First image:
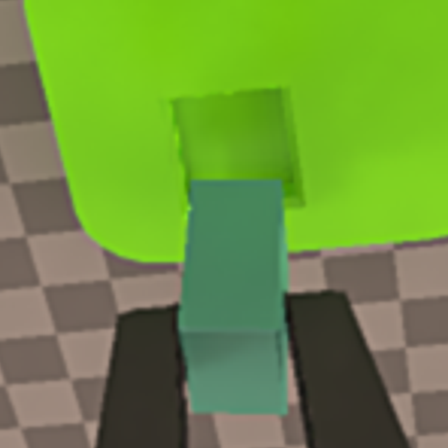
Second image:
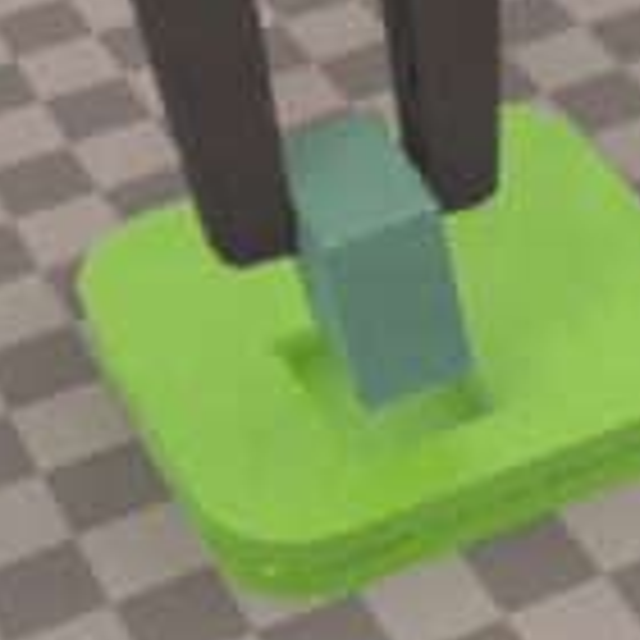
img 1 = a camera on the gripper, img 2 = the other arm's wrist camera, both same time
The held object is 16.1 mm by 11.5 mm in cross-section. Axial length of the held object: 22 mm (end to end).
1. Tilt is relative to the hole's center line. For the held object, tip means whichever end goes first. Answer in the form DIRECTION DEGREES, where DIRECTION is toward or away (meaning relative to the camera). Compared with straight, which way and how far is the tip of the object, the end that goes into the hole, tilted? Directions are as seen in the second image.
away 5
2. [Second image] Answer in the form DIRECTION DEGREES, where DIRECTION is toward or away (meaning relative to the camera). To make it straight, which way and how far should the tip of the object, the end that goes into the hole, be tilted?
toward 5
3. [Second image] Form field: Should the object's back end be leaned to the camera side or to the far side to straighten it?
The back end should be leaned 5° to the far side.
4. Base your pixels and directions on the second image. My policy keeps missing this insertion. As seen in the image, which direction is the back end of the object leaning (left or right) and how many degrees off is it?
Left, 4 degrees
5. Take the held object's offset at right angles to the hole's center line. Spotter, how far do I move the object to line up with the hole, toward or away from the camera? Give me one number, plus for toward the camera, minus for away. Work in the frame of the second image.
-4.0 mm
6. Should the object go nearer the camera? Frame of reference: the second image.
No
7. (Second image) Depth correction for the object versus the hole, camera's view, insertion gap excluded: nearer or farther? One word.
farther
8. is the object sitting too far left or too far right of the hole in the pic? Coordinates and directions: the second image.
too far right
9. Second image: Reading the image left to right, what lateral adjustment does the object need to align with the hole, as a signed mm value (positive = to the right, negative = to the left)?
-1.3 mm
